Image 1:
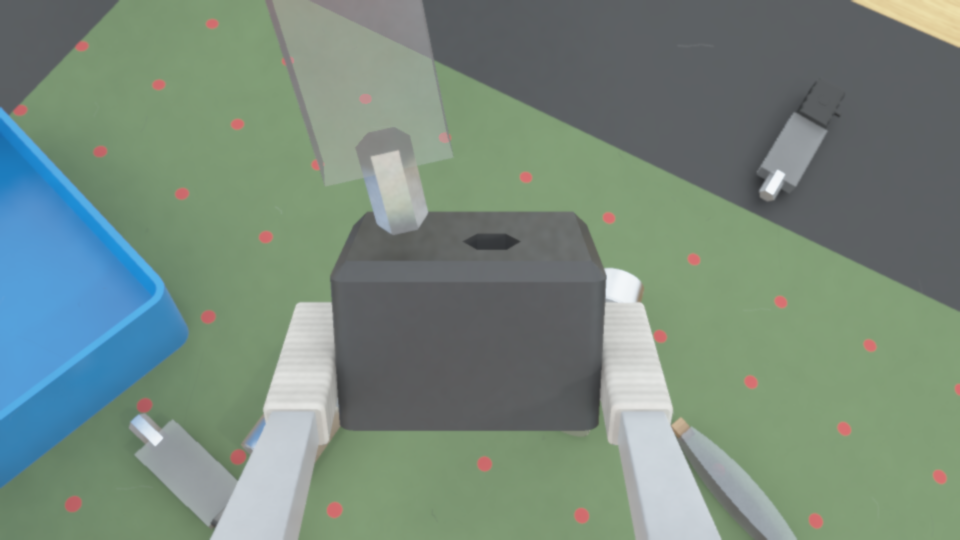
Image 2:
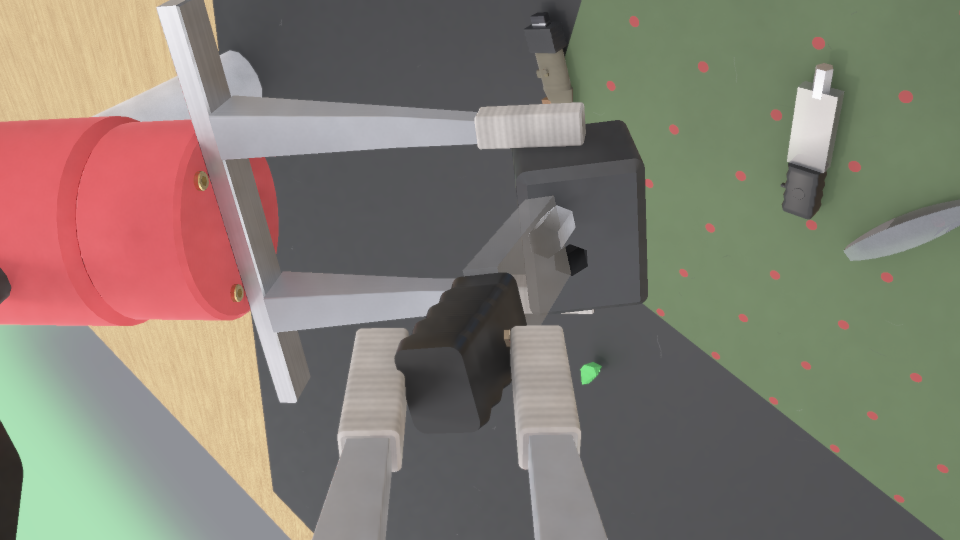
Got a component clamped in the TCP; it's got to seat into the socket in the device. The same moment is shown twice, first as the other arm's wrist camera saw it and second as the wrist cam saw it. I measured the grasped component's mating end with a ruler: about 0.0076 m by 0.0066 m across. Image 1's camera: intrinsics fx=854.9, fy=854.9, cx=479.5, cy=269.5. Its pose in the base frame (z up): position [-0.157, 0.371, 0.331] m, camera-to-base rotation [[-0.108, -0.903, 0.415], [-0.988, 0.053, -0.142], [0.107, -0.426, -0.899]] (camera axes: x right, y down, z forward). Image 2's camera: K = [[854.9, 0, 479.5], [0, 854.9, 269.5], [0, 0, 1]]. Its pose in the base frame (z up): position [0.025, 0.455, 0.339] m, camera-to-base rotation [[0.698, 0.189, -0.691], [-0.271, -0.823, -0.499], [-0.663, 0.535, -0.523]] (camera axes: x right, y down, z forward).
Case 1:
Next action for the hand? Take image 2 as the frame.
Swing the component's back end 17.8° right and 11.4° away from the camera, pivoting on its tip. Roll it 8.6° clockwise, as seen from its back end. Move the component 0.5 mm right and 13.1 mm away from the camera. Then guide it straight in.
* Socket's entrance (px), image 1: (491, 241)
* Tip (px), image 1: (403, 220)
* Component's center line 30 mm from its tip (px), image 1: (352, 26)
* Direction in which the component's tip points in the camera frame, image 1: [0.15, 0.76, 0.63]
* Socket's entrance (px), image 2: (571, 260)
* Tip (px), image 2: (560, 220)
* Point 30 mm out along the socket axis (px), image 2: (587, 333)
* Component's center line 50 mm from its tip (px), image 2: (490, 318)
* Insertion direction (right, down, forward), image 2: [-0.02, -0.51, 0.86]
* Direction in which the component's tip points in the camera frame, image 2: [0.32, -0.39, 0.86]
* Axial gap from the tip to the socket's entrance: 4.0 mm
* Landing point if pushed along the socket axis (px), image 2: (558, 212)
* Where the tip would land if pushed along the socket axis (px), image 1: (403, 245)

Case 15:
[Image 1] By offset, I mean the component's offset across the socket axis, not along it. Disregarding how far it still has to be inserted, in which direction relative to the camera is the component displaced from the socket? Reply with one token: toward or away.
toward

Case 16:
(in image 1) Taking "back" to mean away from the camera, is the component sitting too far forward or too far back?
too far forward
